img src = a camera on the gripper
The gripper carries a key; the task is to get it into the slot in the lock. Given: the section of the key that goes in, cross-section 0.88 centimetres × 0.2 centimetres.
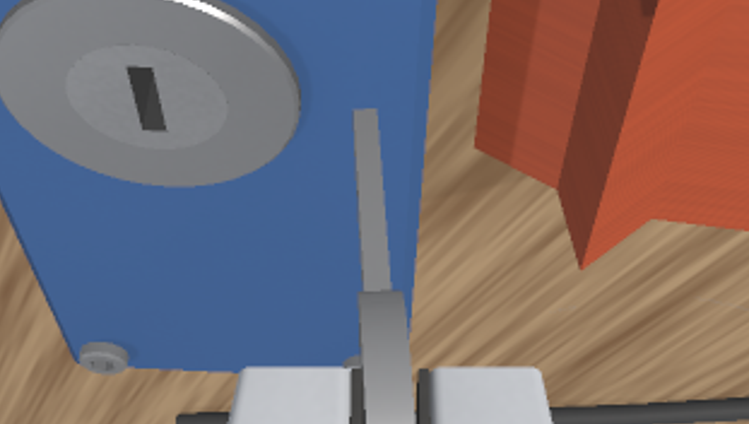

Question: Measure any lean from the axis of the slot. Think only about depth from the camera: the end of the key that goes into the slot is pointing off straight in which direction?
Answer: Away from the camera
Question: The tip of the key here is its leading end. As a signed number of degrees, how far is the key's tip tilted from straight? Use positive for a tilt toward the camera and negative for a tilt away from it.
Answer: -12°
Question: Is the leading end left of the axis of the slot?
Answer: no
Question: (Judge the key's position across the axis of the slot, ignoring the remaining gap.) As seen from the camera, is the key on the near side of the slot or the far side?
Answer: near
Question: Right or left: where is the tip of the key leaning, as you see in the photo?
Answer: left
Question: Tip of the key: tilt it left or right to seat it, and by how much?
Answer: Right by 4°
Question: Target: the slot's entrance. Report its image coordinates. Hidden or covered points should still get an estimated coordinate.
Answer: (147, 99)
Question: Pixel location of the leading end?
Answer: (364, 125)
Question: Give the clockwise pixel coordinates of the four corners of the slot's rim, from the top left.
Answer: (126, 65), (152, 67), (167, 131), (142, 130)
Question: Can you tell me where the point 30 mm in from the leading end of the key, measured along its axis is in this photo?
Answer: (383, 399)
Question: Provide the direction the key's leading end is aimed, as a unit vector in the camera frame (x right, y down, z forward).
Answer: [-0.06, -0.77, 0.63]
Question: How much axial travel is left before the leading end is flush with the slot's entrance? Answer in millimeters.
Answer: 4.3 mm
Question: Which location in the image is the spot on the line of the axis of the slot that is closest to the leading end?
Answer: (140, 136)
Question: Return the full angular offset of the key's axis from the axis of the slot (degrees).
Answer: 12°
